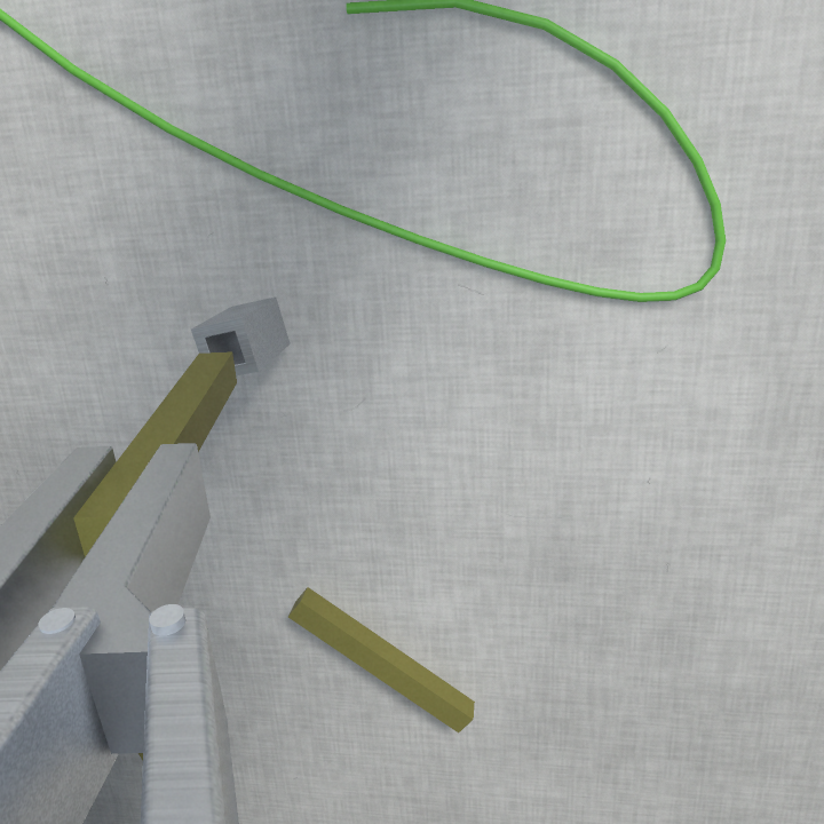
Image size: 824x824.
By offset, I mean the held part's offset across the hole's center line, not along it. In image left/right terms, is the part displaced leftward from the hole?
No
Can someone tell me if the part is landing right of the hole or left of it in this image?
It's landing right of it.
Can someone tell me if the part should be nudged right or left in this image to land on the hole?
It should be nudged left.
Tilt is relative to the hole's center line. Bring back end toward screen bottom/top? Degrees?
Toward screen top, 4°
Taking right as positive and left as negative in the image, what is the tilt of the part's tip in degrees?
-9°
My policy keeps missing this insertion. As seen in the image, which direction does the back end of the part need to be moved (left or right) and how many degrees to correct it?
Left, 9 degrees
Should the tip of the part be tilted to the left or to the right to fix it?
The tip should be tilted to the right.
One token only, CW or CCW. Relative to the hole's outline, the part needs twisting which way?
CCW
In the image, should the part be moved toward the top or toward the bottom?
Top
